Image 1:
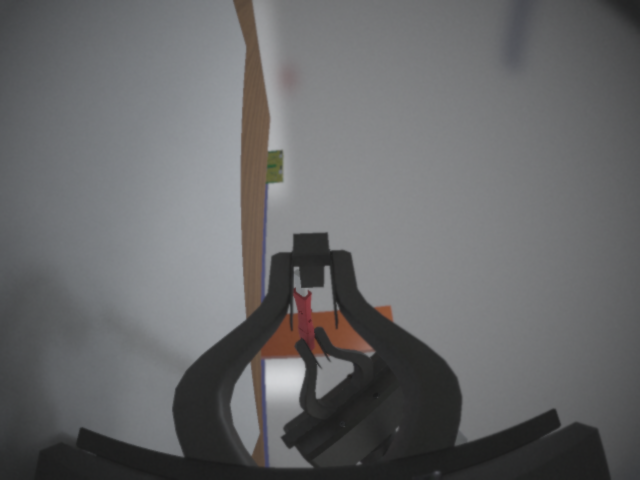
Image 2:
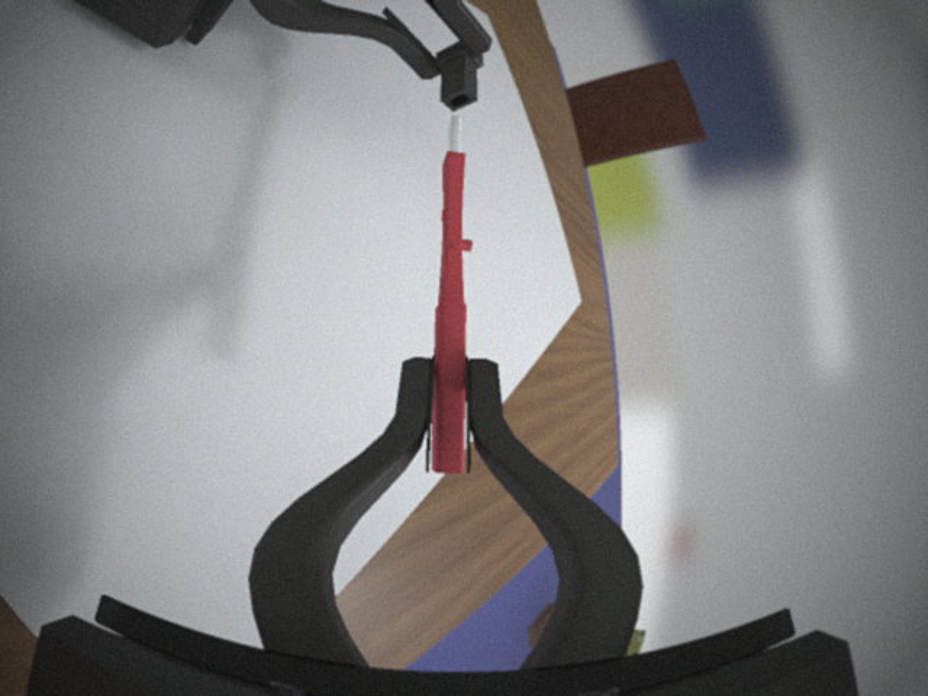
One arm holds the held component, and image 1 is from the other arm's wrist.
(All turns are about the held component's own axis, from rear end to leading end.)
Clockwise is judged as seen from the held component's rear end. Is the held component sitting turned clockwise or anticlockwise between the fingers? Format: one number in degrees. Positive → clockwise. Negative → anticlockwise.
12

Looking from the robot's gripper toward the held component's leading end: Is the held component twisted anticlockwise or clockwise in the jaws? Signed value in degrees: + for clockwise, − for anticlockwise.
12

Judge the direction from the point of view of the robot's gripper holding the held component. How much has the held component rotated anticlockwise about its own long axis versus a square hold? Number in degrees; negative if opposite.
-12
